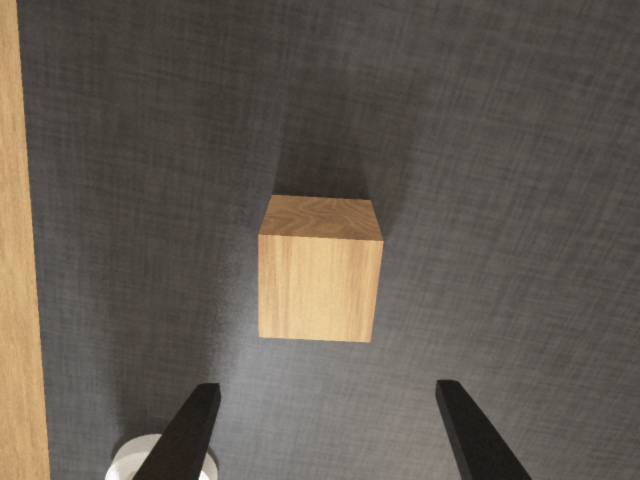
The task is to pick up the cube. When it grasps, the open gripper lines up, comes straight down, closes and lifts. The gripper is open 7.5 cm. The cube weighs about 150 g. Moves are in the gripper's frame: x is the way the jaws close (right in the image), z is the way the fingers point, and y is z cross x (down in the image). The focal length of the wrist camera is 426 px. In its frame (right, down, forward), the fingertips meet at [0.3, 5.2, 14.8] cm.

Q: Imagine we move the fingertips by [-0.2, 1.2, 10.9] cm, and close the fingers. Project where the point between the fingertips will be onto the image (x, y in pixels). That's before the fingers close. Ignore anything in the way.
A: [322, 269]

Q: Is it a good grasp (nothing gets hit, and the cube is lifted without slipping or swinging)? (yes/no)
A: yes
